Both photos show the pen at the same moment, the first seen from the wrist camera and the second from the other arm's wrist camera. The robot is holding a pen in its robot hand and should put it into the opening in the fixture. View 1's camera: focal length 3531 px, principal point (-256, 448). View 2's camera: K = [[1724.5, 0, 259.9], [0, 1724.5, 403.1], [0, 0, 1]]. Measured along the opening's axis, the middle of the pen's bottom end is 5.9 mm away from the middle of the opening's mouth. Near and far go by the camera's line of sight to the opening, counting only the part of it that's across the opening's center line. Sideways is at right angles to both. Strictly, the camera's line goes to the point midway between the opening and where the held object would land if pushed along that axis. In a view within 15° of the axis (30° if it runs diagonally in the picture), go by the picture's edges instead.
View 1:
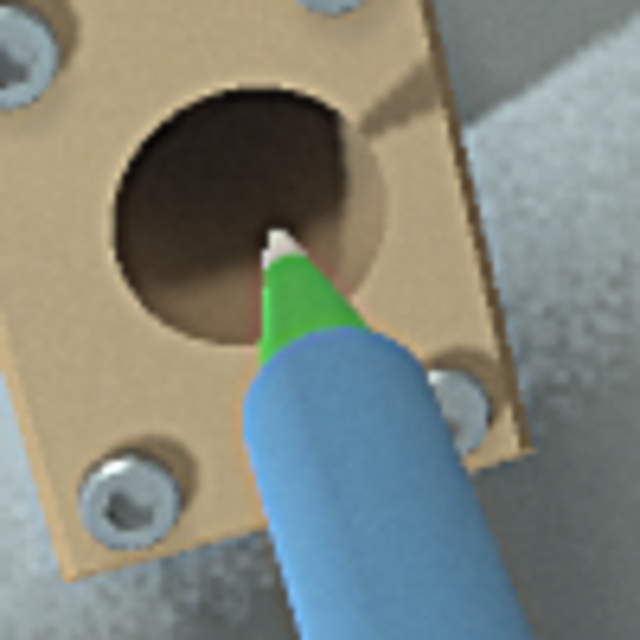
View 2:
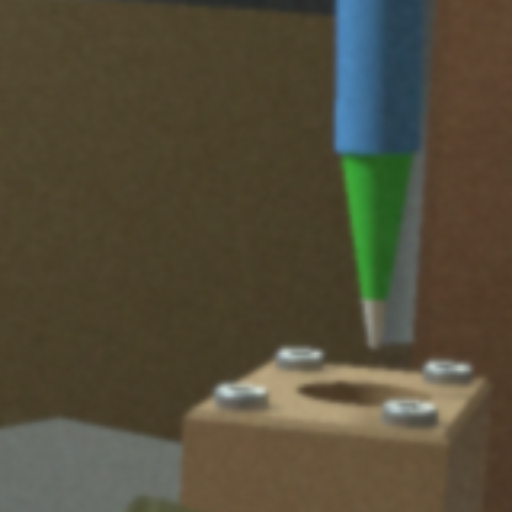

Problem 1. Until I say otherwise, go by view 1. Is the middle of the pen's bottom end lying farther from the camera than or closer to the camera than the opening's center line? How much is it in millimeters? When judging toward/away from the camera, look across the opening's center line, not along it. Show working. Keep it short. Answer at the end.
View 1: leading end at (277, 236), opening at (249, 218)
View 2: leading end at (374, 347), opening at (363, 393)
Let g be the gap along the axis, d the offset away from view 1's camera, and s the offset to the right in view 1
s ≈ 1.0 mm
In view 1 it looks 1.7 mm out along the axis: 0.39 g + 0.92 d - 0.01 s = 1.7
In view 2 it looks 5.9 mm out along the axis: 0.98 g - 0.18 d = 5.9
Solving: g = 5.9 mm, d = -0.6 mm
Final answer: closer, 0.6 mm
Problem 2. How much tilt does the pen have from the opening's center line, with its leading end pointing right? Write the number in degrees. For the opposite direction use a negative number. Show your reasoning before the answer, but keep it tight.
Leading end at (277, 236)
30 mm back along its center line: (354, 461)
If it were straight, that would be at (377, 444)
The difference has a component of 27.8 px left
At about 19.32 px/mm, that's 27.8 / 19.32 = 1.4 mm
Its back end leans asin(1.4 / 30) = 3° that way, so its leading end points right
Final answer: 3
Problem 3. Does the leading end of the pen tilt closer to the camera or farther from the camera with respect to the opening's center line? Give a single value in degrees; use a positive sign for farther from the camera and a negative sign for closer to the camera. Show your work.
If it were straight, the pen would be seen about 24° from end-on
It's seen about 25° from end-on
Its back end leans 25 - 24 = 1° farther from the camera, so its leading end points closer to the camera
Final answer: -1
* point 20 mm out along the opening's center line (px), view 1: (308, 344)
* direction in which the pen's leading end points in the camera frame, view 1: [0.00, -0.45, 0.90]
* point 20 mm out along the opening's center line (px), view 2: (374, 235)
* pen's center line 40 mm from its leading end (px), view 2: (380, 22)
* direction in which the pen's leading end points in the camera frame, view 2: [0.00, 0.98, 0.19]
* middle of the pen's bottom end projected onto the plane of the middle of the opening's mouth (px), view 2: (371, 393)
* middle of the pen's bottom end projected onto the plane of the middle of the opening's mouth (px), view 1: (260, 202)
